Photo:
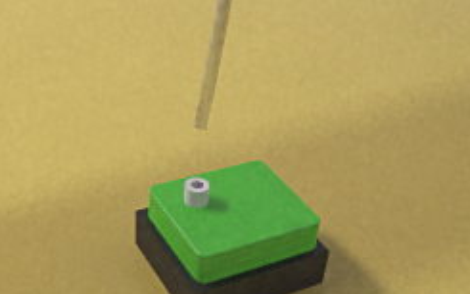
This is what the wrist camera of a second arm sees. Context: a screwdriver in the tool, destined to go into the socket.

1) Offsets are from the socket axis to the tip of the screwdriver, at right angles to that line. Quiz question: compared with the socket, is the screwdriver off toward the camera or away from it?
Toward it

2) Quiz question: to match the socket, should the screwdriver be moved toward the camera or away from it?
Away from it

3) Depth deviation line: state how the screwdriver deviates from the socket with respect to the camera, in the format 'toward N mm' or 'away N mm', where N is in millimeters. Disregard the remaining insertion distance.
toward 3 mm

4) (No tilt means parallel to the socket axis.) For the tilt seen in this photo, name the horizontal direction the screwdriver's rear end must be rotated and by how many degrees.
Left, 5.9°

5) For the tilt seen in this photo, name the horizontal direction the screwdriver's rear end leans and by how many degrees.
Right, 5.9°

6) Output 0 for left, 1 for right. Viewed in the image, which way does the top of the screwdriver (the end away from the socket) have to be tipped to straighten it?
0
